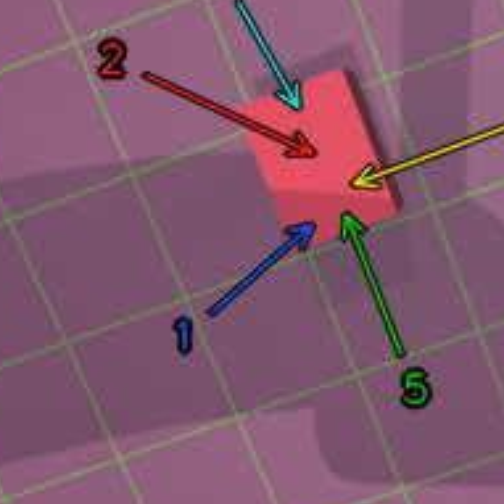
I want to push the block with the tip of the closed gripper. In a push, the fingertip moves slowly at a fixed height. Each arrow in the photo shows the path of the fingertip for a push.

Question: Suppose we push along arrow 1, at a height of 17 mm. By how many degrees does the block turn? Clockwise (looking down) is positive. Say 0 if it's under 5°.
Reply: -30
